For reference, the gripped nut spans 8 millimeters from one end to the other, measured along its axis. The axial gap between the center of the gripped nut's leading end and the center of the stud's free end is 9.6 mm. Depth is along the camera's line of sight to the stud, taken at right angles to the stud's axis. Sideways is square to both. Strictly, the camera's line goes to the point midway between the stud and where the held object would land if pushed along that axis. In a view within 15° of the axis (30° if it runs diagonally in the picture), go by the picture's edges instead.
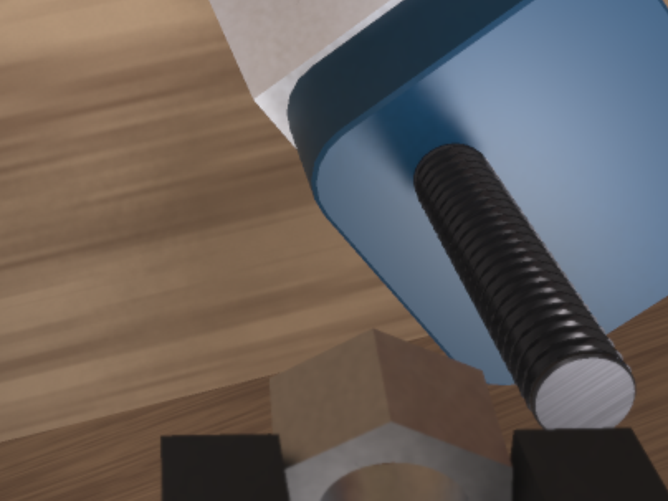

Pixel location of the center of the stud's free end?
[585, 399]
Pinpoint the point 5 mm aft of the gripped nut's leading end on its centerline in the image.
[386, 472]
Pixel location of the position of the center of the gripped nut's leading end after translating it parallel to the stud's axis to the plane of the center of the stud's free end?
[347, 330]
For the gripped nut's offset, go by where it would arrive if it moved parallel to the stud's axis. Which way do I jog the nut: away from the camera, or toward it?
away
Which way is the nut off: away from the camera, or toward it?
toward
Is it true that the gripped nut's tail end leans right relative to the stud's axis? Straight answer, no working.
no
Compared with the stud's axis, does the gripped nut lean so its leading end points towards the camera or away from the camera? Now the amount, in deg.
2° towards
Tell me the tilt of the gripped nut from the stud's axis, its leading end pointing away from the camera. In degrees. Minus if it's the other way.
-2
